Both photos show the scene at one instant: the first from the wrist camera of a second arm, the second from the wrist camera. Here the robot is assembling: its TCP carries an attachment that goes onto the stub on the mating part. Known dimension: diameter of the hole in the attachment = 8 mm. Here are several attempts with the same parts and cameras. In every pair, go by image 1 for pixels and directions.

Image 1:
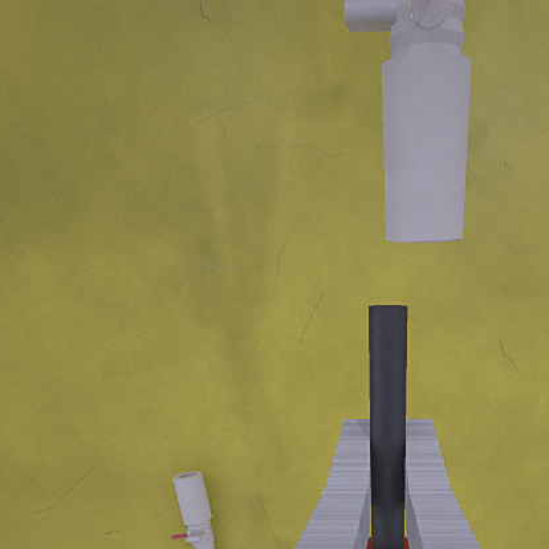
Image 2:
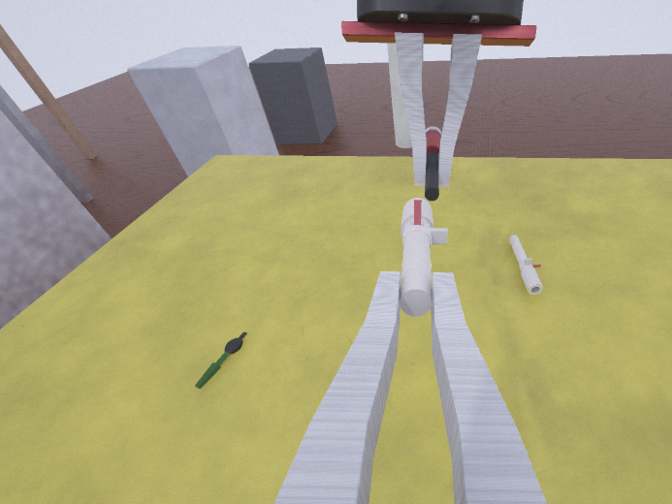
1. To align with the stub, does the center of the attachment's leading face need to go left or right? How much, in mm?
left, 6.6 mm
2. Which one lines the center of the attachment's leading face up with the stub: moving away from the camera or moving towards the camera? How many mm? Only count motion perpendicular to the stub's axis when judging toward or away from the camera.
towards, 4.2 mm
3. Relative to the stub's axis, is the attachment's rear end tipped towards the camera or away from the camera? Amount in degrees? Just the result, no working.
towards, 10 degrees

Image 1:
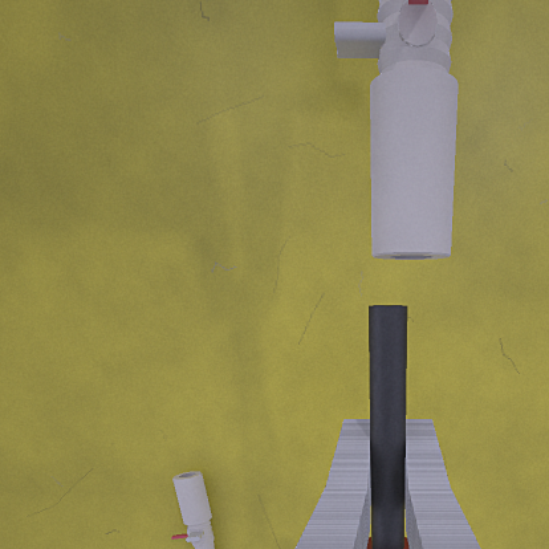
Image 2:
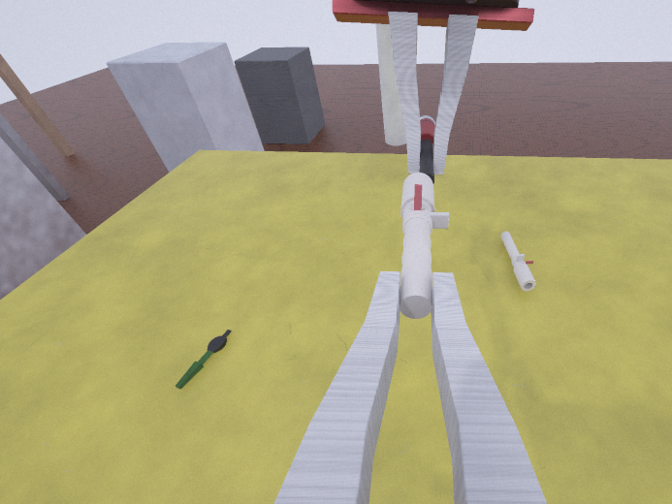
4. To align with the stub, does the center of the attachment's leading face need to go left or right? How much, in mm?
left, 4.2 mm
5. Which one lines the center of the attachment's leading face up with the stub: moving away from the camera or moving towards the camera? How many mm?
away, 0.1 mm
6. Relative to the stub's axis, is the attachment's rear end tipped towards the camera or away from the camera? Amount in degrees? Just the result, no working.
0 degrees
